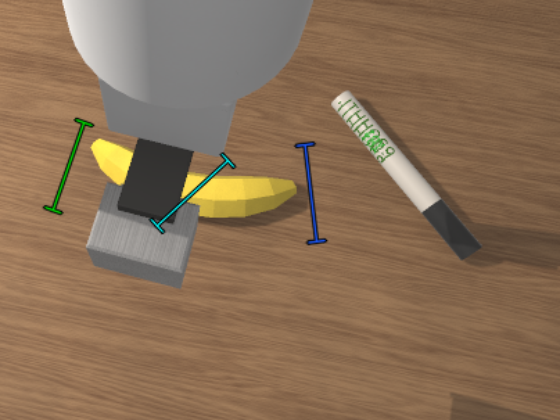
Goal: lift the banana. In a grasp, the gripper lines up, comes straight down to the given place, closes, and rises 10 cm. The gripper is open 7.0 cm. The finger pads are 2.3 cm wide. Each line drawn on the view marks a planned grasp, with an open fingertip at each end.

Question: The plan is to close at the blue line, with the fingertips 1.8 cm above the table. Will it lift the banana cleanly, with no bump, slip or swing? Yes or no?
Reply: No
